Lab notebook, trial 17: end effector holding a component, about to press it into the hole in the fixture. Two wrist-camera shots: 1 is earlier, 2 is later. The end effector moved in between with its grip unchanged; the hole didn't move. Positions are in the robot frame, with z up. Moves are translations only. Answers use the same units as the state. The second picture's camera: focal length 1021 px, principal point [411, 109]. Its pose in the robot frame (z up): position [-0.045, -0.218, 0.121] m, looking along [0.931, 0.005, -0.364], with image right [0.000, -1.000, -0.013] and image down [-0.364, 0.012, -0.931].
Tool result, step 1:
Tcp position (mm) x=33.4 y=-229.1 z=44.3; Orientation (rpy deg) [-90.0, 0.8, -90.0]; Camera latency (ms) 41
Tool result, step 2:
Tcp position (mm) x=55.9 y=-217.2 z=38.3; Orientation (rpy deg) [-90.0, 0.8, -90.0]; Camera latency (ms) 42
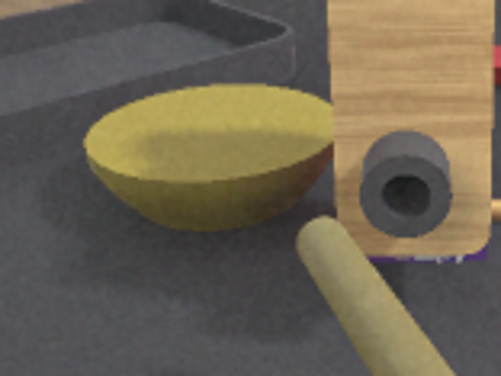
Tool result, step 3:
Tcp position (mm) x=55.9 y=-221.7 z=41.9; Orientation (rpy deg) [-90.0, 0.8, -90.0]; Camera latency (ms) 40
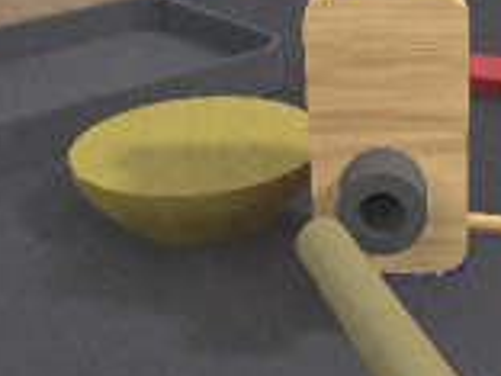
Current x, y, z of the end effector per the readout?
x=55.9 y=-221.7 z=41.9

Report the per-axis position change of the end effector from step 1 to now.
x=22.5 y=7.4 z=-2.4

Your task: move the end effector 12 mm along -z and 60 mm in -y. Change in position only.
x=0.0 y=-60.0 z=-12.0
